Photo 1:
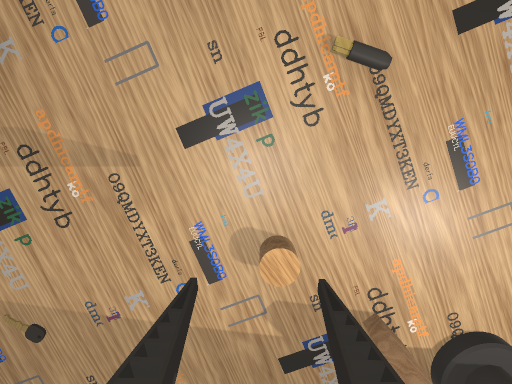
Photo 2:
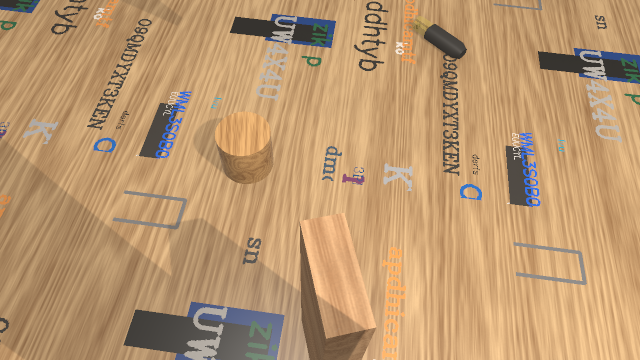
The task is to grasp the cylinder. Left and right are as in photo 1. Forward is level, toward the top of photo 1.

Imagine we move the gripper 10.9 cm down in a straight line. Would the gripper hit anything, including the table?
No
